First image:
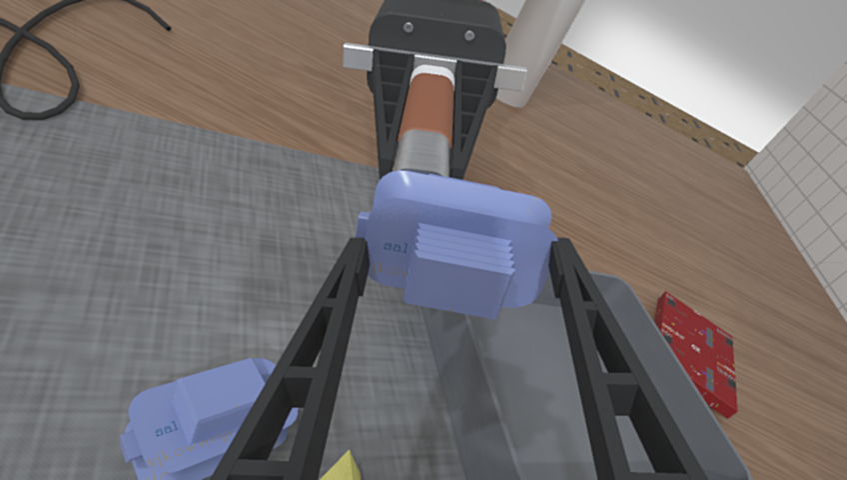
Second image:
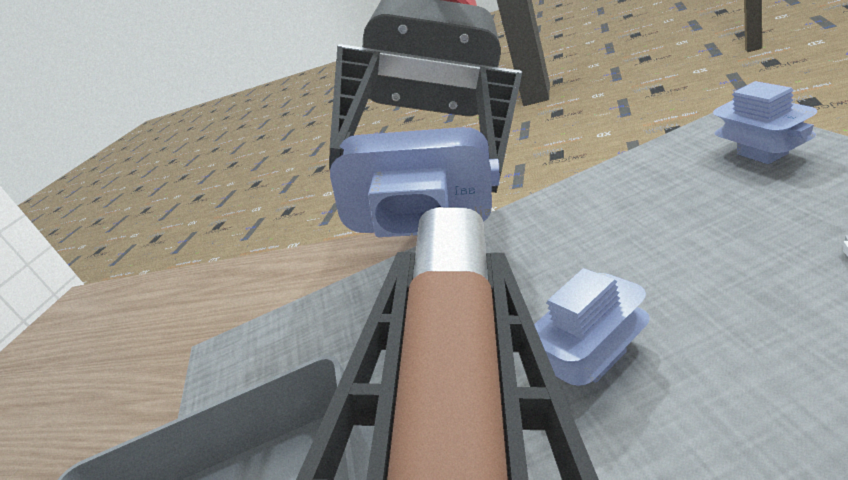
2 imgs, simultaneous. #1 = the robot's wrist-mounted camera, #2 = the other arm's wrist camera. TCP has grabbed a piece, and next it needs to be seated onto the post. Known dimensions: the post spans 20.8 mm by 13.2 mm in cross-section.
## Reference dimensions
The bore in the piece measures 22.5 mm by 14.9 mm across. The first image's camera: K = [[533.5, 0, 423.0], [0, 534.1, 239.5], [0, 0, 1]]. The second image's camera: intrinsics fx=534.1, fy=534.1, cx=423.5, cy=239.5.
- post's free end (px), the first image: (419, 186)
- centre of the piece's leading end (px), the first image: (458, 201)
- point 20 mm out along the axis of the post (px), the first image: (415, 217)
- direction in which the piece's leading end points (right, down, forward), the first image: [0.06, -0.59, 0.81]
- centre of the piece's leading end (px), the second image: (408, 214)
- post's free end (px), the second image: (451, 226)
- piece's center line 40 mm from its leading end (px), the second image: (416, 160)
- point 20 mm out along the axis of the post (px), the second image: (451, 194)
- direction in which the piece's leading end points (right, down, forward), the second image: [-0.05, 0.57, -0.82]
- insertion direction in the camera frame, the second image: [-0.05, 0.57, -0.82]
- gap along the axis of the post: 7.1 mm
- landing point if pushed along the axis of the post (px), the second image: (407, 225)
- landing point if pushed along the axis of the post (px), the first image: (458, 191)

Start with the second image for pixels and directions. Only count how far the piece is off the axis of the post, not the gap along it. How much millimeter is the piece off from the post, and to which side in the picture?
14.0 mm to the left

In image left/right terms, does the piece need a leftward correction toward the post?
No

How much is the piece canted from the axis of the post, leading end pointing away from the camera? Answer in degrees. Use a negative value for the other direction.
0

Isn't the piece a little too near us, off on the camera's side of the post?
No

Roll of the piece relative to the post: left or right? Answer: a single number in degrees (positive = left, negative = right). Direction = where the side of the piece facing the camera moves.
4

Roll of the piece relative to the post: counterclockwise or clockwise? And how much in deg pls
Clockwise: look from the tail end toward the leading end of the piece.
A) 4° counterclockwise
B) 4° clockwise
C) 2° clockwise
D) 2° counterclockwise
B

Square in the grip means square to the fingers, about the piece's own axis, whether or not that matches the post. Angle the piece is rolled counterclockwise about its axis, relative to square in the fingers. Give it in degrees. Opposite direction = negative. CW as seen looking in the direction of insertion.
-13
